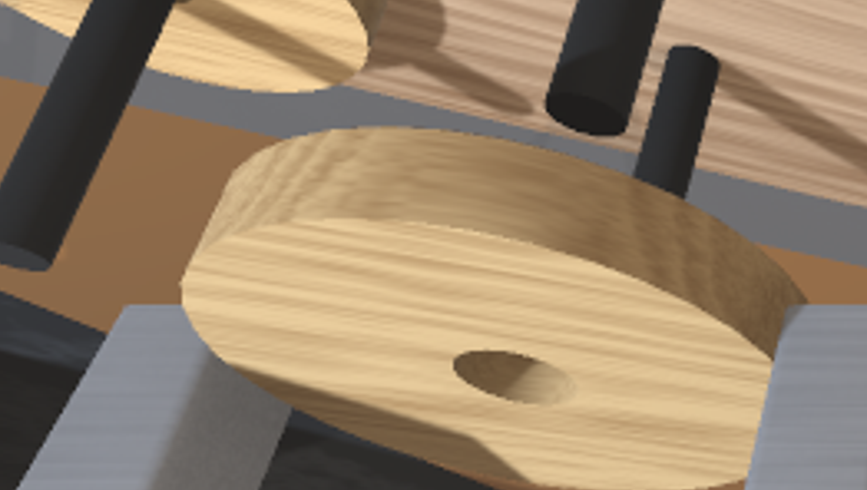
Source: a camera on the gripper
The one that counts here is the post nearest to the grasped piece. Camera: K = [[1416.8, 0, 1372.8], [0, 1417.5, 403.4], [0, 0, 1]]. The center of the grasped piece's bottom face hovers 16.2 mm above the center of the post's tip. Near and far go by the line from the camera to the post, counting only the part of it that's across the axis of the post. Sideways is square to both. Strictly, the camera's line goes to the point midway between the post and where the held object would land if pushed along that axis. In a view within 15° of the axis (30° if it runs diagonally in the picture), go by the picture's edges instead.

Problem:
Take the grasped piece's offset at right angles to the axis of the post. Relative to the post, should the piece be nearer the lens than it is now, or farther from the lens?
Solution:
Nearer
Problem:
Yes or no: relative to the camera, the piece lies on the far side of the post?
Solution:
Yes
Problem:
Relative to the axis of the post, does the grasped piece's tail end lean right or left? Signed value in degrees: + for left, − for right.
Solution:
+1
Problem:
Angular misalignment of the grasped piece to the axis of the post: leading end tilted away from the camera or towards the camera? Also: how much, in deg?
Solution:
5° away
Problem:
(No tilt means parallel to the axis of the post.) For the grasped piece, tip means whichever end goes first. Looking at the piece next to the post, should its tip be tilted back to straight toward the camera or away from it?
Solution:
Its tip should be tilted back toward the camera.
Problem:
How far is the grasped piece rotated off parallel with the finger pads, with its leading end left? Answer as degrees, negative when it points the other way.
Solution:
0
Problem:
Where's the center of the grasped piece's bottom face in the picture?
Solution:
(544, 293)
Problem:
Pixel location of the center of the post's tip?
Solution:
(585, 115)
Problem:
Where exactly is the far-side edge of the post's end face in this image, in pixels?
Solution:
(580, 133)
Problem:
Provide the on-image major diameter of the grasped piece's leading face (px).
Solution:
614
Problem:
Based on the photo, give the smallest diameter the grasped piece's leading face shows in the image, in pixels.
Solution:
251
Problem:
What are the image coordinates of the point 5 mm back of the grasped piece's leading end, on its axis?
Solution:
(527, 345)
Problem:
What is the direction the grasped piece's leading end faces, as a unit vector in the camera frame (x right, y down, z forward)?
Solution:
[0.00, -0.88, 0.48]
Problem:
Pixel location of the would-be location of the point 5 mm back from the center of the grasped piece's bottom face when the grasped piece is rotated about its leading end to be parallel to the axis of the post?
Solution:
(528, 347)
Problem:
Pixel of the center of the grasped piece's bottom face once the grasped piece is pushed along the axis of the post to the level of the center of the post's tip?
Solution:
(593, 132)
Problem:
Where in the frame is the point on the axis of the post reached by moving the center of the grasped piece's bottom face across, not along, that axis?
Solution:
(535, 279)
